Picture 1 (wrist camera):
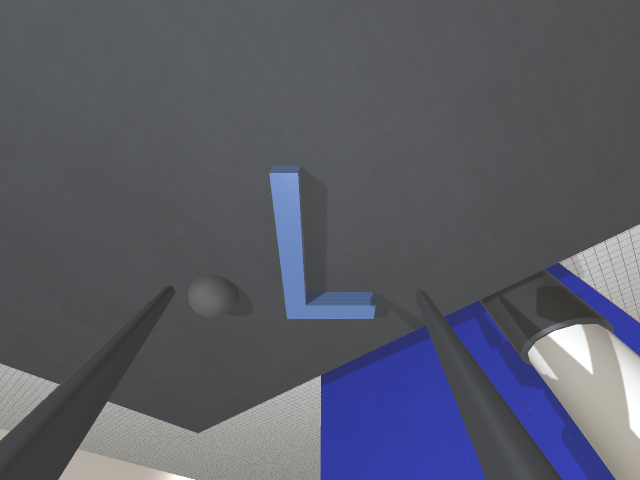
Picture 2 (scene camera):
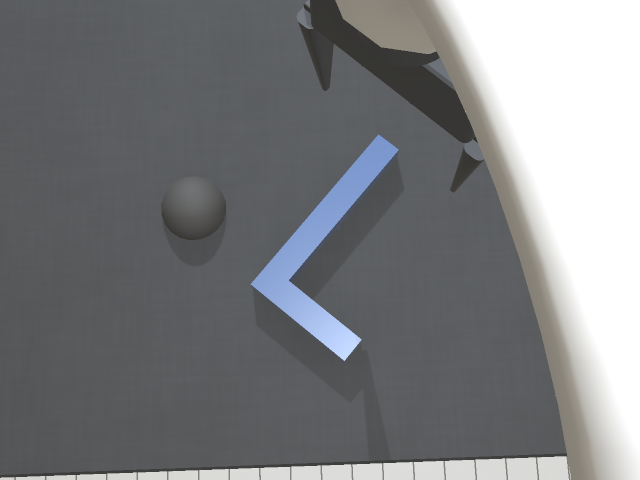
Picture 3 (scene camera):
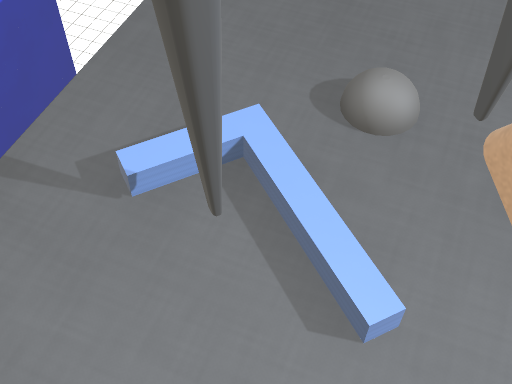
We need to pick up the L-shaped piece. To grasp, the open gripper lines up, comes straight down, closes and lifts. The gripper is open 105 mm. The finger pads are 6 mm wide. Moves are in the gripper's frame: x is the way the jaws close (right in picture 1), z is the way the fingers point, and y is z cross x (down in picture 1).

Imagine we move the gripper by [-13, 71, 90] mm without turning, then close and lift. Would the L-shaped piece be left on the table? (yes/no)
no

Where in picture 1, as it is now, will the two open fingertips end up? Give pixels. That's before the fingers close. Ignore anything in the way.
[235, 275] and [351, 278]
